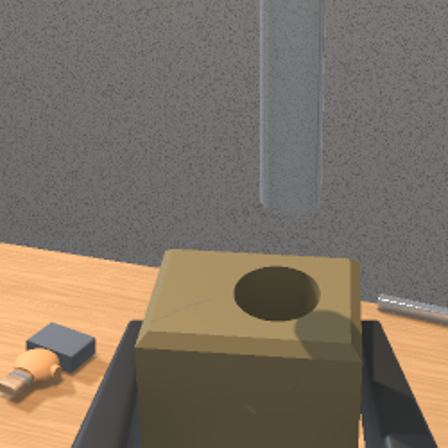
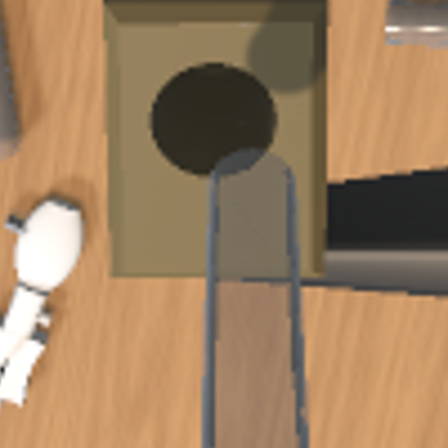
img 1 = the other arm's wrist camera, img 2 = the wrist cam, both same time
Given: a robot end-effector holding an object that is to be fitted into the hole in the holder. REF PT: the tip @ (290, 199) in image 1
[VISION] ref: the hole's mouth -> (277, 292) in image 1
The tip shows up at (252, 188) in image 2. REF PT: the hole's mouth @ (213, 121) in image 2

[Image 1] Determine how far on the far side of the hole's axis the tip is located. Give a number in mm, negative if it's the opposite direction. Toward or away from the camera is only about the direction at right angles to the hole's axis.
-4.6
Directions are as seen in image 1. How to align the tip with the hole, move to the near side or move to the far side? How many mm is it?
Far side, 4.6 mm
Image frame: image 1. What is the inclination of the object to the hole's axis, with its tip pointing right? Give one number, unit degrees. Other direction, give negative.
0
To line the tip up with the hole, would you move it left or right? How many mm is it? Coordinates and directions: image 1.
Left, 2.2 mm
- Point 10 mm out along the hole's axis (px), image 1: (277, 245)
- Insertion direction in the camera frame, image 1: [0.00, 0.94, 0.34]
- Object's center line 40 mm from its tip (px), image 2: (254, 387)
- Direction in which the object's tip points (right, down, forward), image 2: [-0.02, -0.31, 0.95]
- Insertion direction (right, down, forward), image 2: [-0.02, -0.31, 0.95]
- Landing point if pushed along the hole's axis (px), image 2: (250, 102)
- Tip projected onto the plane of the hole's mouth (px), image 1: (289, 309)
